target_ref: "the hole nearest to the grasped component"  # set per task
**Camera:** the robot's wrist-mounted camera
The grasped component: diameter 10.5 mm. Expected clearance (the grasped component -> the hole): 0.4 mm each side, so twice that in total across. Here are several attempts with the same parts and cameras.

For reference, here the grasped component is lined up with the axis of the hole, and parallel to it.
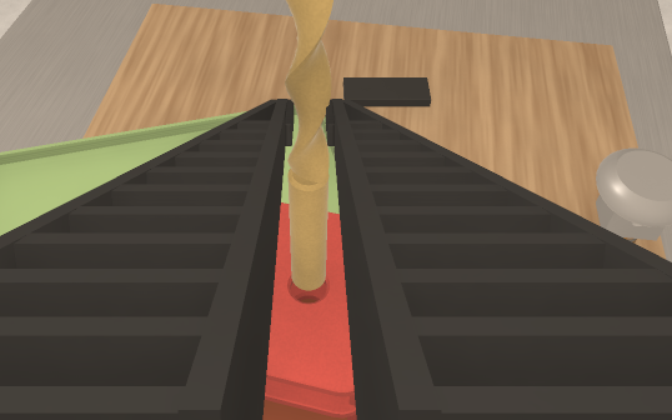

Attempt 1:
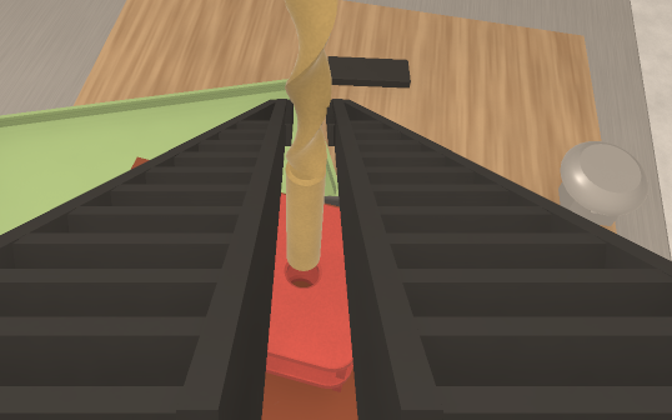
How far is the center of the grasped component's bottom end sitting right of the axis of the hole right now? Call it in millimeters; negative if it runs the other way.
-0.5
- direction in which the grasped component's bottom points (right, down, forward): [-0.02, 0.63, 0.78]

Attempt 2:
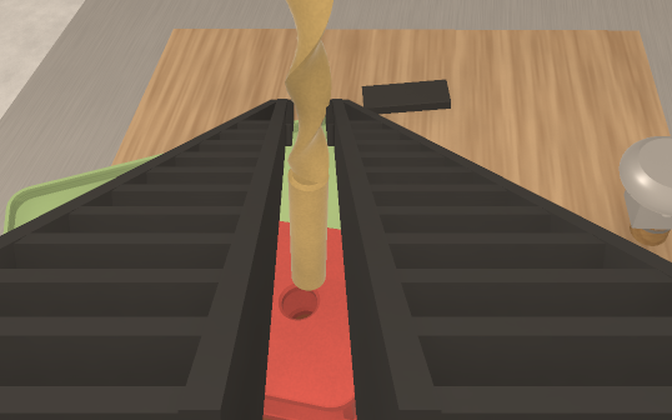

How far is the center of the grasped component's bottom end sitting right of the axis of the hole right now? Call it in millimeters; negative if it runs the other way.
4.5
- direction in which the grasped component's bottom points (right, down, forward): [0.00, 0.70, 0.71]
